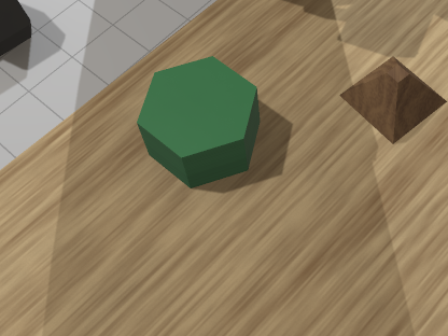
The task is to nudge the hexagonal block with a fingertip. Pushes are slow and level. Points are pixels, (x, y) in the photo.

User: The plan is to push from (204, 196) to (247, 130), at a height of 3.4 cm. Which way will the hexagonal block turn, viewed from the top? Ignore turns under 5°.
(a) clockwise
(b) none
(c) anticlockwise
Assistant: c
